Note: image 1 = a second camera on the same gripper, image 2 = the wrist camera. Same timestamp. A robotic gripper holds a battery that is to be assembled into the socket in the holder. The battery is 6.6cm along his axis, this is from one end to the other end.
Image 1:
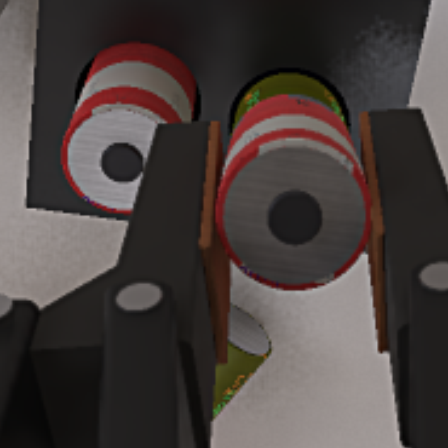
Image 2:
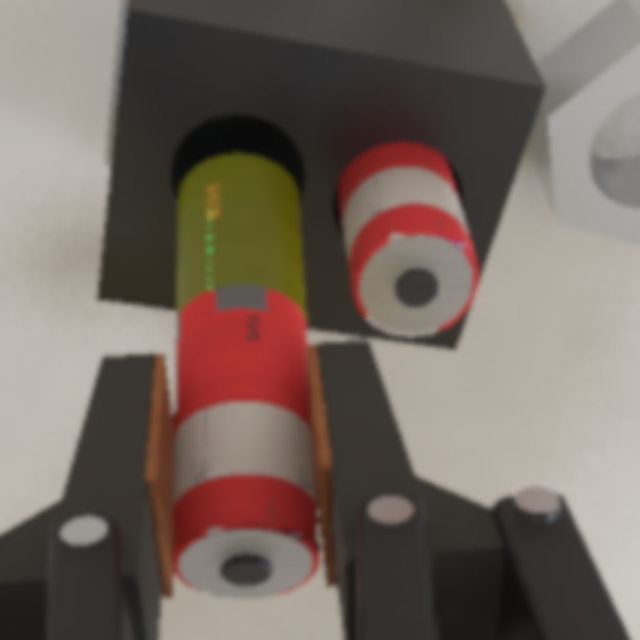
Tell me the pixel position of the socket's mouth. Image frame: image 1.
(289, 125)
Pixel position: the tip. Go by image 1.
(289, 127)
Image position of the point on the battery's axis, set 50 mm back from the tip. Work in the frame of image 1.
(293, 189)
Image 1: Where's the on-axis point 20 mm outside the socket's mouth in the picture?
(291, 174)
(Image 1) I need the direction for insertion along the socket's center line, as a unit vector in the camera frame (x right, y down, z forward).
[-0.08, -0.48, 0.87]
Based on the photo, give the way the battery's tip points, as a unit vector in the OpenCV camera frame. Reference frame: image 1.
[-0.09, -0.26, 0.96]
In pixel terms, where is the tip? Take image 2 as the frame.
(239, 199)
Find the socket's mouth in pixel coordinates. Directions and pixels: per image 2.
(238, 177)
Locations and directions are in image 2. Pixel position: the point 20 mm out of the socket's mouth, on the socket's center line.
(240, 244)
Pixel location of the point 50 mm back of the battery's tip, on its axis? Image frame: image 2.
(244, 466)
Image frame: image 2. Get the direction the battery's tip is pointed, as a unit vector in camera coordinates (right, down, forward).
[-0.06, -0.83, 0.56]
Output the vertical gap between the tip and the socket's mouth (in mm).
4.4 mm
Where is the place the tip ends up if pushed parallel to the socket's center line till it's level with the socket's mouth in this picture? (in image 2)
(238, 185)
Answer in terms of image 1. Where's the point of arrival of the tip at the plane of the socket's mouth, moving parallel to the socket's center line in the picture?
(289, 117)
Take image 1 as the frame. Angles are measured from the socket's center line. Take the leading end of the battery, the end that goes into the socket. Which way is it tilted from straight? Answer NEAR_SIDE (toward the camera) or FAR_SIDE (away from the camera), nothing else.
FAR_SIDE
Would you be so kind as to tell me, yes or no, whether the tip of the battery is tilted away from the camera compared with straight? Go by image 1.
Yes
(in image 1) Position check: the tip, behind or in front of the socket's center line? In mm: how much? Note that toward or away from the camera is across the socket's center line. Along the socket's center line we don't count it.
in front, 1.4 mm
